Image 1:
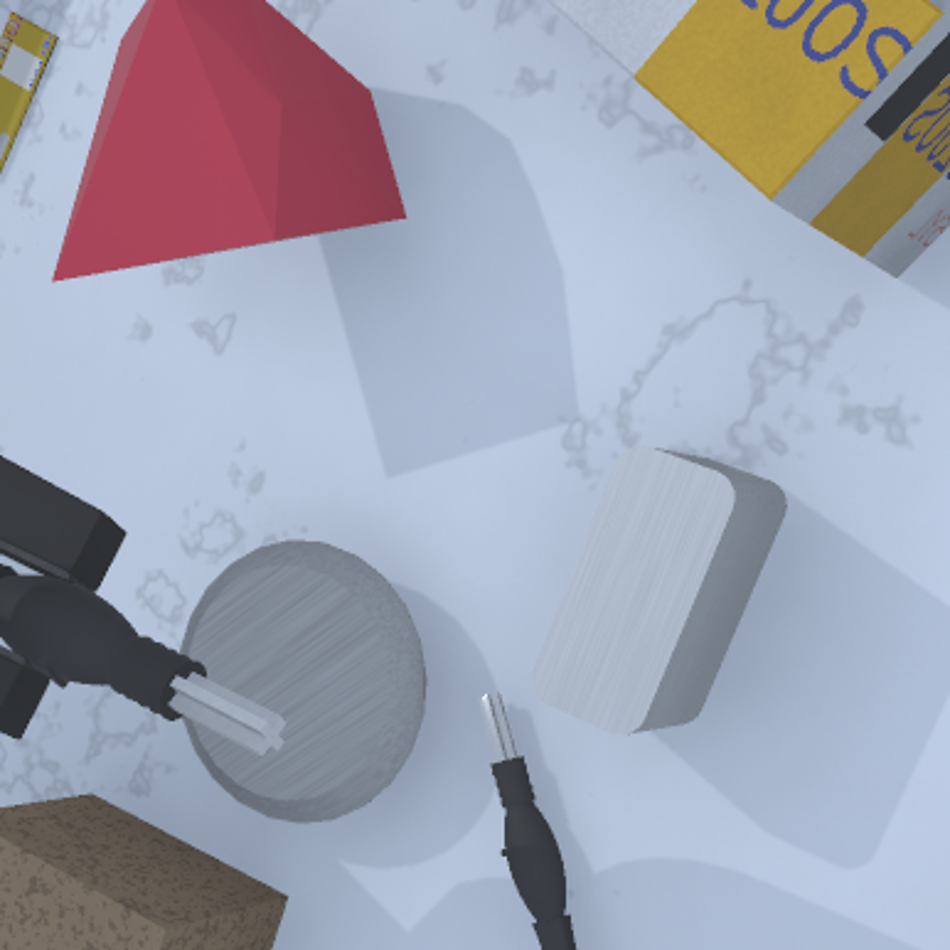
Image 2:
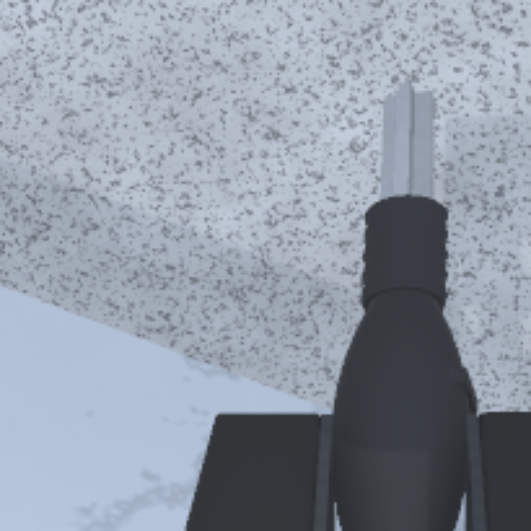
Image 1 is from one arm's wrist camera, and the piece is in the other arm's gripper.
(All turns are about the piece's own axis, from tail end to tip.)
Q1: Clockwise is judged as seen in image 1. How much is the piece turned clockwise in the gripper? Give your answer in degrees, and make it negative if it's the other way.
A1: 12
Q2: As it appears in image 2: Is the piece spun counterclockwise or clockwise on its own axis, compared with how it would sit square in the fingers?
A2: counterclockwise
